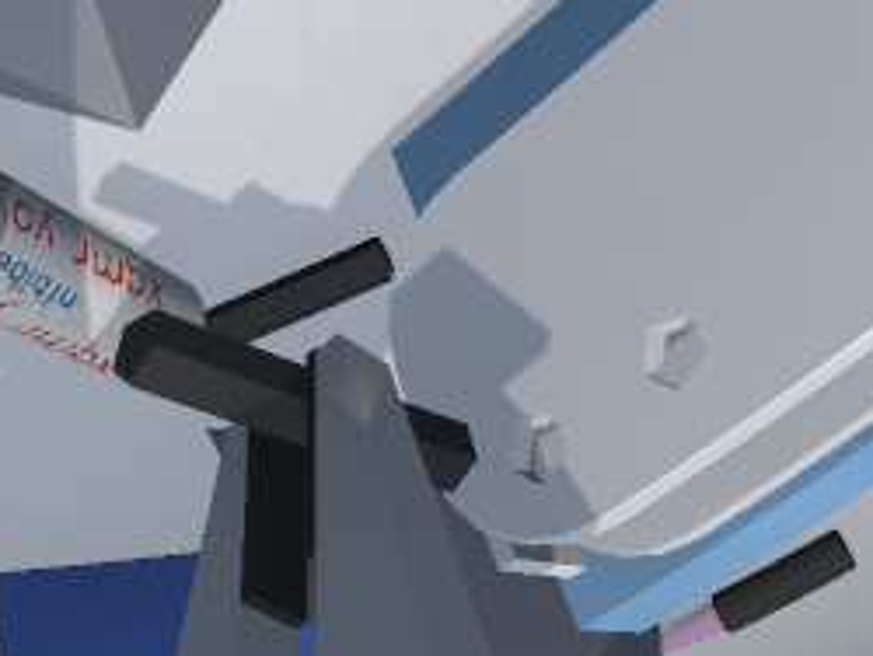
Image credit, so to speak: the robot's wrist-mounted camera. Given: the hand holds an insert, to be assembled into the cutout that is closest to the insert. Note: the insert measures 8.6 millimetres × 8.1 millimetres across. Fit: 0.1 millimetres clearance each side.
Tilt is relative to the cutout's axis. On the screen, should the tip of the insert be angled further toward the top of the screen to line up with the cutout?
Yes

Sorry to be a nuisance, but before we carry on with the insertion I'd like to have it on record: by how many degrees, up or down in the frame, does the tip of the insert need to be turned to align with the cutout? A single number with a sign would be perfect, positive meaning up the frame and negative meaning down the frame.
+4°

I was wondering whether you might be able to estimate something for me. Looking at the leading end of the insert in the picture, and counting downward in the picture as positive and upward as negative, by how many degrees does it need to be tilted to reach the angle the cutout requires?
-4°

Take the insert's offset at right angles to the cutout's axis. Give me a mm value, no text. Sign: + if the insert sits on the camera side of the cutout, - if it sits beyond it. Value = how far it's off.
-5.5

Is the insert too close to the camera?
No.

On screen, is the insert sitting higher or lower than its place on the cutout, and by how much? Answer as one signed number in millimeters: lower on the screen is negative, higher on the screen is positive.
-3.4 mm

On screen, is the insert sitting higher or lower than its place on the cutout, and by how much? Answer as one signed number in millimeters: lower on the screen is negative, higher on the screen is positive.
-3.4 mm

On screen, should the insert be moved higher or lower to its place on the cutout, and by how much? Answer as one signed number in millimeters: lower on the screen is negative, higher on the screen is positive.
+3.4 mm

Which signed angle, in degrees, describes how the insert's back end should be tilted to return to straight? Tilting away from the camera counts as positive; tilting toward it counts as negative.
-9°

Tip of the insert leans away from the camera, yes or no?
No

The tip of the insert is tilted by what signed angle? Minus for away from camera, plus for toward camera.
+9°
